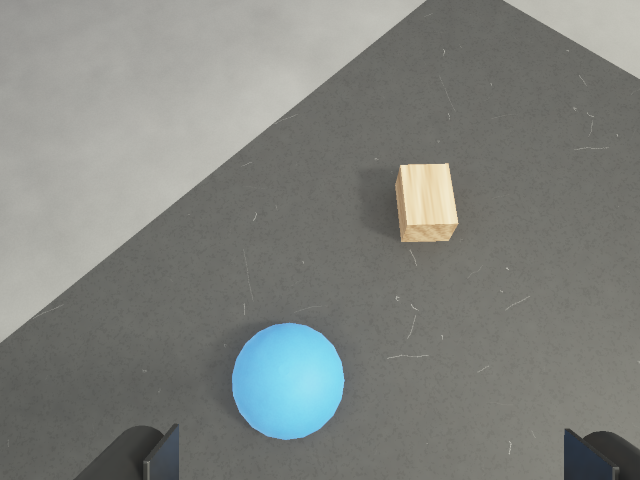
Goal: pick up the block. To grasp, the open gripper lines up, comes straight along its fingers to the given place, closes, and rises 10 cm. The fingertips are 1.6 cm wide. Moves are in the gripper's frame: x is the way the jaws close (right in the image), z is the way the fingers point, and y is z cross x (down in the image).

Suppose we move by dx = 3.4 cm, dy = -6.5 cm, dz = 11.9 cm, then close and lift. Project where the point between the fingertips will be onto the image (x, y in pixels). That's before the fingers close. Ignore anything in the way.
(421, 204)

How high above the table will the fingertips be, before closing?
1.8 cm

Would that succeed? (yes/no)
yes
